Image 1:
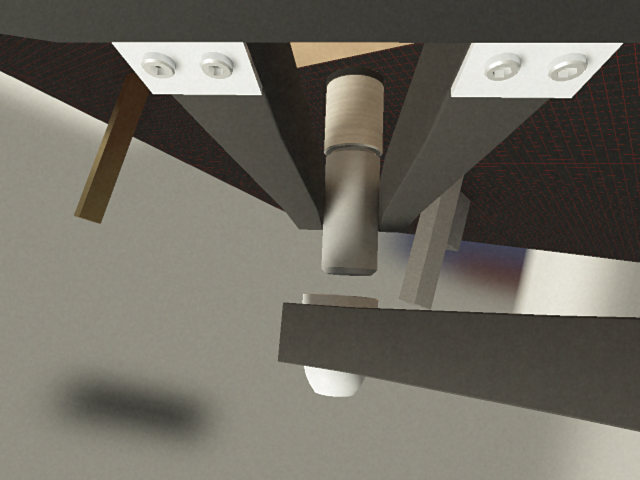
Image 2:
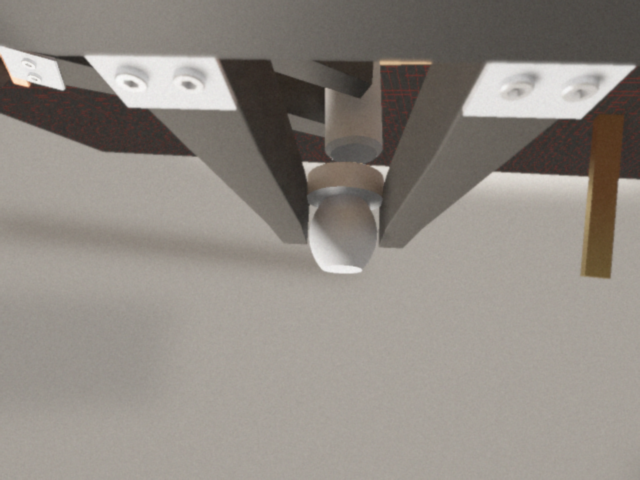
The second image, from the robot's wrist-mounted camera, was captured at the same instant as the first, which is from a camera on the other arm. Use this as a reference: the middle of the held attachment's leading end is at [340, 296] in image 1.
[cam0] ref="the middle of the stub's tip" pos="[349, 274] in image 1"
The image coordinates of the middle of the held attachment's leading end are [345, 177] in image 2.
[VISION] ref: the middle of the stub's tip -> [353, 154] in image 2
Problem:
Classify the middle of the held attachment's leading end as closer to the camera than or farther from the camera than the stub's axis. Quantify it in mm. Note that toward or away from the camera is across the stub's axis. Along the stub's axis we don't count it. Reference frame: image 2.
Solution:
farther, 1.7 mm
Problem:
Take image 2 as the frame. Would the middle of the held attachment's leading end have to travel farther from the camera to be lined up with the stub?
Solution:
no
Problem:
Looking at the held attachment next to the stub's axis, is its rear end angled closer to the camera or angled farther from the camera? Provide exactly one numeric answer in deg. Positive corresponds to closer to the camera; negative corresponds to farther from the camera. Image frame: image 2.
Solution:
-1
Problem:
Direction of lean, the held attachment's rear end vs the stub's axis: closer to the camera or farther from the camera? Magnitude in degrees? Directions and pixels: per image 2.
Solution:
farther, 1°
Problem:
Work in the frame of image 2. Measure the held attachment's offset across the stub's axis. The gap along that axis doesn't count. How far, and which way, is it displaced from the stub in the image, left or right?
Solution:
3.1 mm left
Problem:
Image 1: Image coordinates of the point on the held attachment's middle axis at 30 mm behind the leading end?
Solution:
[335, 379]
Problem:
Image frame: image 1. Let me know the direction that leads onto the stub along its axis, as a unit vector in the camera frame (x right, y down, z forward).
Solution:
[0.04, -0.99, 0.13]
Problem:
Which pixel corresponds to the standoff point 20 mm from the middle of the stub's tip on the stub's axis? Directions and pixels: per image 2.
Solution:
[354, 205]
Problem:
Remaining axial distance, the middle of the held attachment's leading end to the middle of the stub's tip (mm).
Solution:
8.4 mm
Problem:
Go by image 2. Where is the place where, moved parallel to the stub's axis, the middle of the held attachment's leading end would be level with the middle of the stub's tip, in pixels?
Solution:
[345, 157]
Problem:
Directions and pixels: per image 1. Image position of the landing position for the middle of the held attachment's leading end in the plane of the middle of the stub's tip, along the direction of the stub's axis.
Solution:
[341, 273]
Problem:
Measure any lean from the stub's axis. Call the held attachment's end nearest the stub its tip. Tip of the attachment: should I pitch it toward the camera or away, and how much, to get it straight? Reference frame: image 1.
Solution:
Toward, 2°
